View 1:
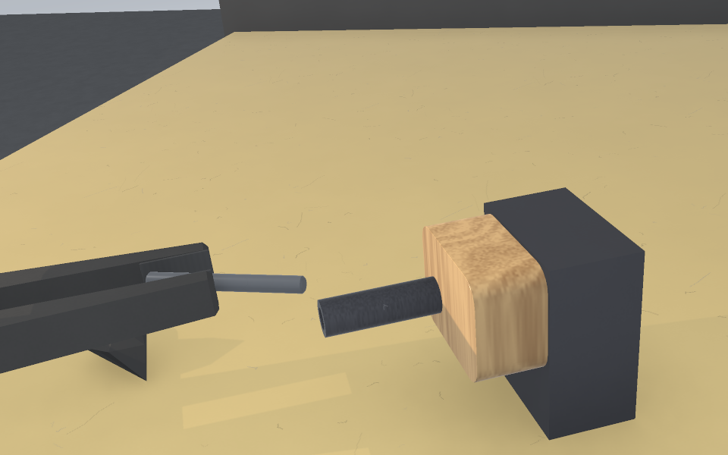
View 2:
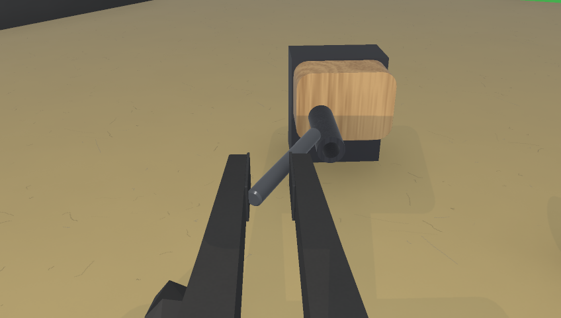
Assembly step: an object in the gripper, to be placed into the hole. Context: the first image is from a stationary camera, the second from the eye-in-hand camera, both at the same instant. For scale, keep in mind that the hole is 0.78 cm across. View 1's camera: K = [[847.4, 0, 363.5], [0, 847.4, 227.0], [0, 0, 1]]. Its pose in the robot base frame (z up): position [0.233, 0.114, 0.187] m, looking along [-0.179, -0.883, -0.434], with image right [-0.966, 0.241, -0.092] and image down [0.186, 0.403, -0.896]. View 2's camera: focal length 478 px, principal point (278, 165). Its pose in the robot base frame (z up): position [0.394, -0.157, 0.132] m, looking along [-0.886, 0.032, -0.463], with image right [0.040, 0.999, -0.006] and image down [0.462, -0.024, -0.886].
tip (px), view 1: (304, 284)
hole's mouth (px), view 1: (321, 318)
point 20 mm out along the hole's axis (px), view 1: (262, 331)
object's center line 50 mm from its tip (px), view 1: (168, 281)
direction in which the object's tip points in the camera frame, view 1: [0.97, 0.01, -0.25]
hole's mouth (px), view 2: (331, 150)
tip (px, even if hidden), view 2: (314, 133)
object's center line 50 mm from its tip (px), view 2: (263, 188)
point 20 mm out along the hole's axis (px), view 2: (337, 171)
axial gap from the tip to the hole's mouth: 3 mm
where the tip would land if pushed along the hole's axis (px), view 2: (313, 131)
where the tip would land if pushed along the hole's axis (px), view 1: (313, 282)
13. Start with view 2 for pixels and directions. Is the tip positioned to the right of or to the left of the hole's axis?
left
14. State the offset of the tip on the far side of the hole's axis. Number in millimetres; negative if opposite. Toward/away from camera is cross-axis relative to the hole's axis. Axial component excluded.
-11
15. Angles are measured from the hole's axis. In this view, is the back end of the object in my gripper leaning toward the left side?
Yes
